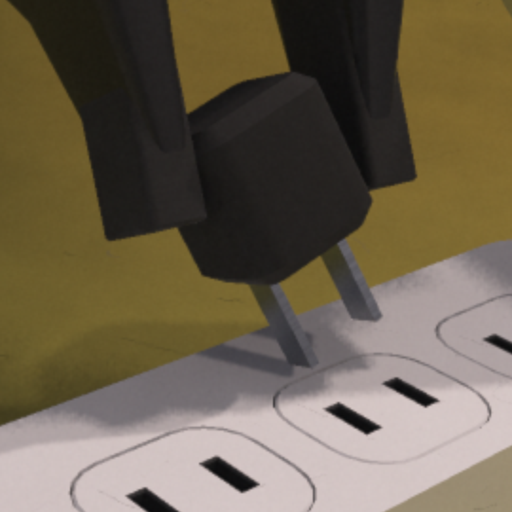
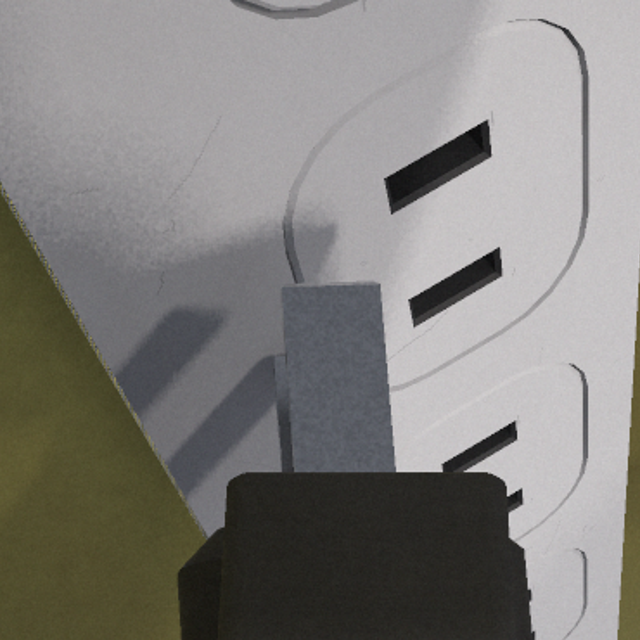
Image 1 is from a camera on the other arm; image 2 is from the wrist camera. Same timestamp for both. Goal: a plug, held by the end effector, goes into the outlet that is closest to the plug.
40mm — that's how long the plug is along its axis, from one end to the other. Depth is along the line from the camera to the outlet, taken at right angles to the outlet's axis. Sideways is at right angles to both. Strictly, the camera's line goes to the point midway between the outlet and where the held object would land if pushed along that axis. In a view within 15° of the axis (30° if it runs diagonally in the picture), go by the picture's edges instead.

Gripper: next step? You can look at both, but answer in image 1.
Tilt the plug's back end 32 deg right and 2 deg toward the camera, pivoting on its tip. Twist it 10 deg counterclockwise, as seen from its back end. Shift the plug 7.9 mm right and 9.7 mm toward the camera. Then push it straight in.
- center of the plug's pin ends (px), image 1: (336, 342)
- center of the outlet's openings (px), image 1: (382, 404)
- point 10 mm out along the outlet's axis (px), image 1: (393, 344)
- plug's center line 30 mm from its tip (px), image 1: (249, 166)
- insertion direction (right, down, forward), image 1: [-0.05, 0.86, 0.50]
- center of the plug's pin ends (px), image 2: (322, 321)
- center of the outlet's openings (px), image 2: (448, 231)
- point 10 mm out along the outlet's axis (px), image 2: (522, 321)
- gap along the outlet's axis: 3.7 mm
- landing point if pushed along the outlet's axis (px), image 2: (296, 286)
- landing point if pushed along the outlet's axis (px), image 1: (333, 363)
